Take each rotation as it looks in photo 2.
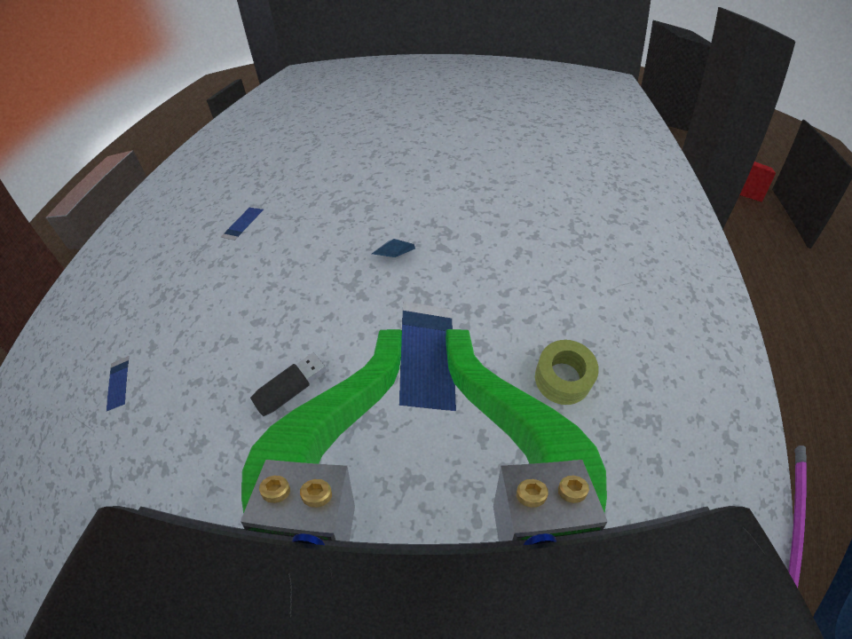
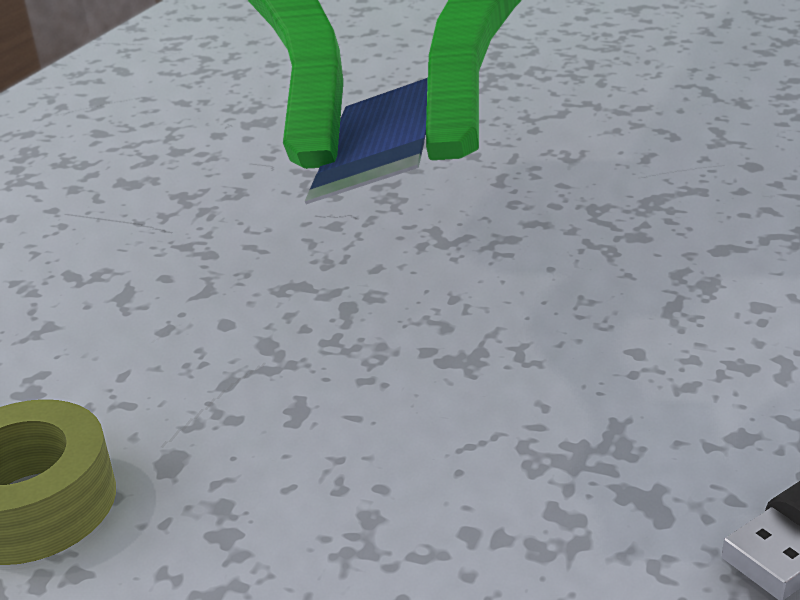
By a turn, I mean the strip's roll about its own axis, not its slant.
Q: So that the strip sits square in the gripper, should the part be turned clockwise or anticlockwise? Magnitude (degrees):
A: clockwise, 15°
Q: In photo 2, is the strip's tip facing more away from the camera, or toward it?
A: toward
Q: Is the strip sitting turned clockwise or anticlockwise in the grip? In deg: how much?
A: anticlockwise, 15°
